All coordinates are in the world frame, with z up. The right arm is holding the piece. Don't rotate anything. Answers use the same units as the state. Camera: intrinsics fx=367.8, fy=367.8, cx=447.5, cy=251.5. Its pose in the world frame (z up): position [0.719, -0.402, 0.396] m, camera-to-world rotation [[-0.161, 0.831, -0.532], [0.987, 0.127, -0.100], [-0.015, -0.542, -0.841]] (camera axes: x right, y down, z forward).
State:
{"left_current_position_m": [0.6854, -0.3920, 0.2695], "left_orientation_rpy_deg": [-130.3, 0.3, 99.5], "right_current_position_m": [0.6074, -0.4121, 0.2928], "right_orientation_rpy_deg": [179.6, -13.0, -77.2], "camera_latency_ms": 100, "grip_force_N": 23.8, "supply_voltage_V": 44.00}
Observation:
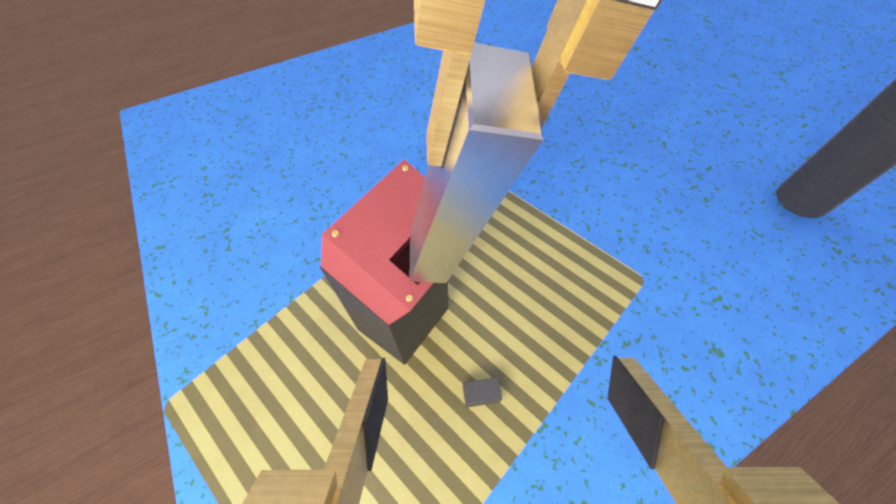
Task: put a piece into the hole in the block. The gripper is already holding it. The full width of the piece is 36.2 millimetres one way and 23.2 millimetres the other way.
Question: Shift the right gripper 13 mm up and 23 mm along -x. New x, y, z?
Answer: [0.5844, -0.4121, 0.3058]
